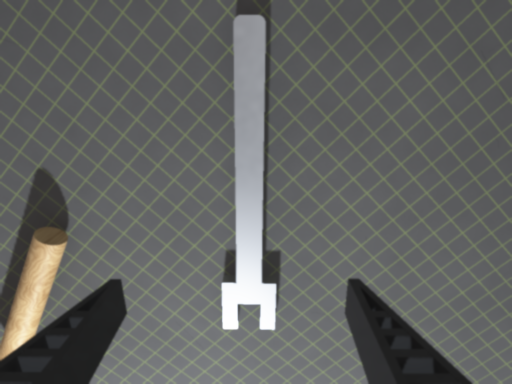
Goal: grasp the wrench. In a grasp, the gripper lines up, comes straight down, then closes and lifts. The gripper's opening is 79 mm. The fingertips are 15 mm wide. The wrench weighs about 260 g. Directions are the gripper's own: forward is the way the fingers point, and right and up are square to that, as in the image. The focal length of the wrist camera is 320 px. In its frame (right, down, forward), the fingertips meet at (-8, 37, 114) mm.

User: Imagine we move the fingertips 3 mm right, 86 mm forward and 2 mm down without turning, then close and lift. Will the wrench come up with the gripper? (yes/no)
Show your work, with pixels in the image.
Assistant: Open fingertips: (185, 208) and (315, 208)
Their height above the table: 5 mm
Way in: clear.
The fingers overlap it by 4 mm from their tips.
Width at the pads: 15 mm
Once gripped, the pads press on it head-on.
Weight: about 260 g
Center of mass: (249, 209), 1 mm horizontally from the middle of where it's gripped
The pads can hold that.
Answer: yes
